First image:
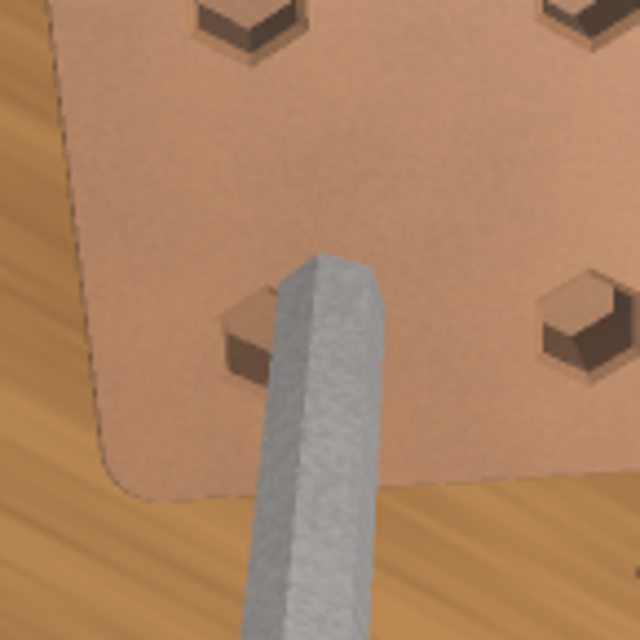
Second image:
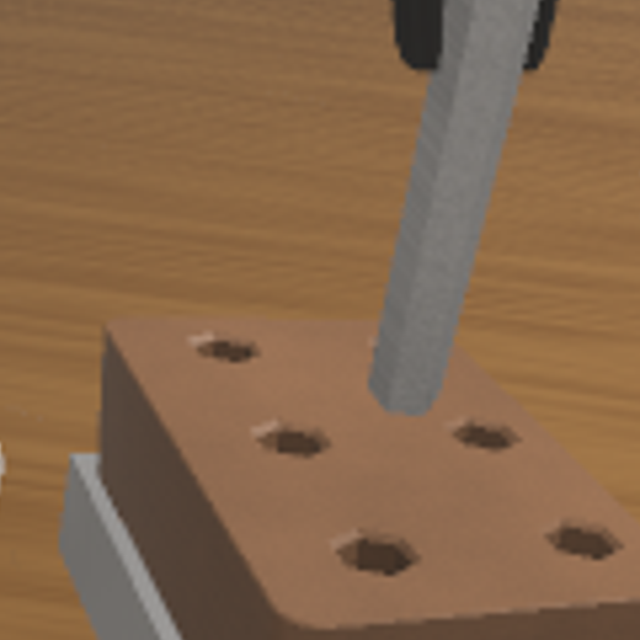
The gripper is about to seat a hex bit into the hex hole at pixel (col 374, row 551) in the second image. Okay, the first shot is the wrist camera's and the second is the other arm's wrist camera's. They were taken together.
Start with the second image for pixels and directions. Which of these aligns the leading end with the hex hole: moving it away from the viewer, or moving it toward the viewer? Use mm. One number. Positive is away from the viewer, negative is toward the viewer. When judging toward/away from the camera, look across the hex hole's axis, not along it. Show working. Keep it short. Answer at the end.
The second image: leading end at (402, 395), hex hole at (374, 551)
The first image: leading end at (332, 291), hex hole at (271, 346)
Let g be the gap along the axis, d the offset away from the second image's camera, and s the offset to the right in the second image
s ≈ 0.3 mm
In the second image it looks 20.3 mm out along the axis: 0.88 g + 0.48 d = 20.3
In the first image it looks -4.4 mm out along the axis: 0.36 g - 0.85 d + 0.39 s = -4.4
Solving: g = 16.4 mm, d = 12.3 mm
Answer: -12.3
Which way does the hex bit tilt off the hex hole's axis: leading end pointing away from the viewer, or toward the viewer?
away
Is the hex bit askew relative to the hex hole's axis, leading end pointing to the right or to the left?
left
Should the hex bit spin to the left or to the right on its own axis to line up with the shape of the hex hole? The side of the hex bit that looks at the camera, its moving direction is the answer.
left
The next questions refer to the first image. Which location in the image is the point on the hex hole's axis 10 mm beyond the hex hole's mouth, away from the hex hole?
(272, 386)
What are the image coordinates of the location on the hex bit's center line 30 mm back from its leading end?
(312, 546)
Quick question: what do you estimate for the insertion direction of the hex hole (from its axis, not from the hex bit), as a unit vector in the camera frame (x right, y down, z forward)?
[-0.11, -0.47, 0.87]
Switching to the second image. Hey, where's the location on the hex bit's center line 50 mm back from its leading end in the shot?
(483, 39)
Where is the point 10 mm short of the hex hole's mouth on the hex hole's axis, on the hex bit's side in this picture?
(386, 481)
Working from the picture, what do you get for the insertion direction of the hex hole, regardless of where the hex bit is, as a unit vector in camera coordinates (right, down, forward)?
[-0.20, 0.83, 0.52]
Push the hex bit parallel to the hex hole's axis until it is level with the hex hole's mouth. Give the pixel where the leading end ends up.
(384, 508)
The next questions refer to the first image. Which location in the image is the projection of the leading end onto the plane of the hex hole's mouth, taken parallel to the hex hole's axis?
(324, 232)
